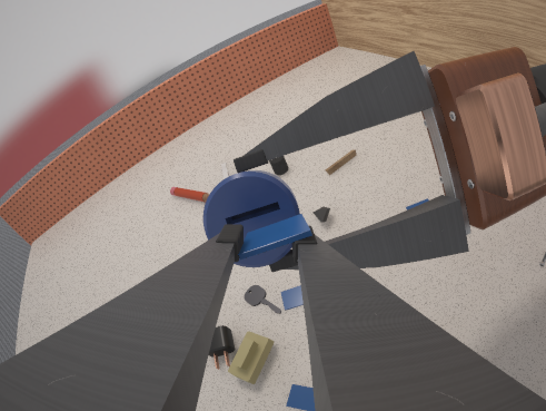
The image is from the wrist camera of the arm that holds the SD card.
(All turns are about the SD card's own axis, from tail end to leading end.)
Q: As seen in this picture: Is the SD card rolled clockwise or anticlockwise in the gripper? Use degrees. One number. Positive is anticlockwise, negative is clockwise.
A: 21

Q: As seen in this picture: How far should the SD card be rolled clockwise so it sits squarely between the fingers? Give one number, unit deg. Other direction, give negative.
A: 21

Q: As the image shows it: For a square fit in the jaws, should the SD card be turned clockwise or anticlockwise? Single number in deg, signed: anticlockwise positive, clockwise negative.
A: -21
